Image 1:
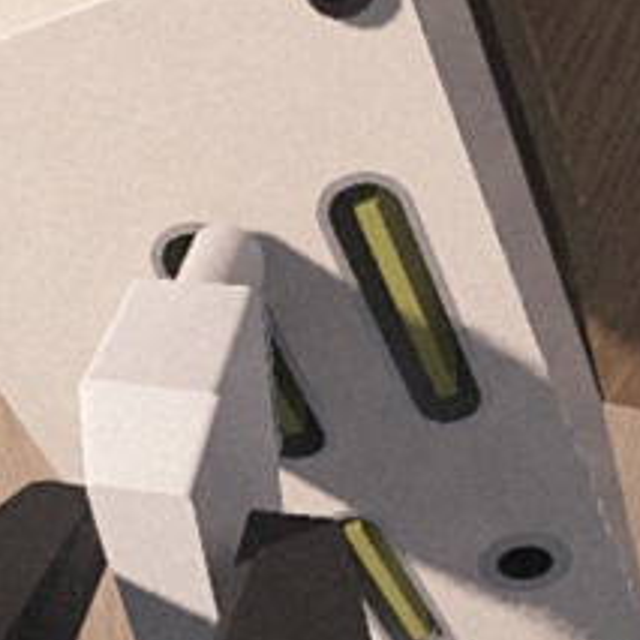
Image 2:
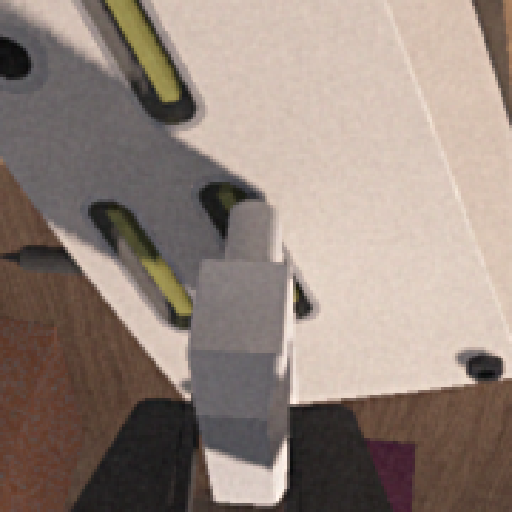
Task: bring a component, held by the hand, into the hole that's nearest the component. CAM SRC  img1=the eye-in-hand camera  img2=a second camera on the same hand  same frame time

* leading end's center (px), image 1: (239, 351)
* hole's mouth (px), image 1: (247, 355)
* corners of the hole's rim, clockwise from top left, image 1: (150, 244), (215, 225), (335, 450), (276, 463)
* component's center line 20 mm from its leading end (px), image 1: (194, 491)
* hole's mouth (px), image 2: (258, 255)
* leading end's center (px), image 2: (259, 272)
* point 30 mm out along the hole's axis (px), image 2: (222, 437)
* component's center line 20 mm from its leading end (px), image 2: (247, 389)
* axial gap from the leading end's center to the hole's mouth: 1.6 mm
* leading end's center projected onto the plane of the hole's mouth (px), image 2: (261, 263)
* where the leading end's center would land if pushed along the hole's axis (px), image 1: (241, 341)

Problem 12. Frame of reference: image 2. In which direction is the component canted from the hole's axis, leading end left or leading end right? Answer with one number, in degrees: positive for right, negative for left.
-4

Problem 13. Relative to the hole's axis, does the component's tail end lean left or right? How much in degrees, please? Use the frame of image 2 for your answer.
4° right

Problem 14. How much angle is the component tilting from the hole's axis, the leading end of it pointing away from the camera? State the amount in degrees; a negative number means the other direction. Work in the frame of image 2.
+1

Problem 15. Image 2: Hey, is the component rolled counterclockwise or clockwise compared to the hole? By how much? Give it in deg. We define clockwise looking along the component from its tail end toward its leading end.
20° clockwise

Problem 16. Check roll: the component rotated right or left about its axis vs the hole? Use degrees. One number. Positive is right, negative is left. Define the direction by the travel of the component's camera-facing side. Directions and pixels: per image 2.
+20

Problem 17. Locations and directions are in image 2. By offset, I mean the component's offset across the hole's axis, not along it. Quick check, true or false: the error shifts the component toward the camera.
False

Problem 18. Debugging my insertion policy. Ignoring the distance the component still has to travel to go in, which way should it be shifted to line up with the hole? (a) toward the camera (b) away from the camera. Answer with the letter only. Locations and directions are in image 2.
a

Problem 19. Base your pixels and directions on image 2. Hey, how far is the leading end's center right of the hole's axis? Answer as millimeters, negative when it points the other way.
+0.7

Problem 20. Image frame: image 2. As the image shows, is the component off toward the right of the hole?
Yes

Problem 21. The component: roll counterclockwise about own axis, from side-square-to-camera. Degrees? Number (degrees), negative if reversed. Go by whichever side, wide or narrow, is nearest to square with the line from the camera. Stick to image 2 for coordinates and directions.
+7

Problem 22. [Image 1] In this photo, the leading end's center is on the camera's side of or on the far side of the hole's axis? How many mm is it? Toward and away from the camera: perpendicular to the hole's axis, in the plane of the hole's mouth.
1.6 mm to the camera's side
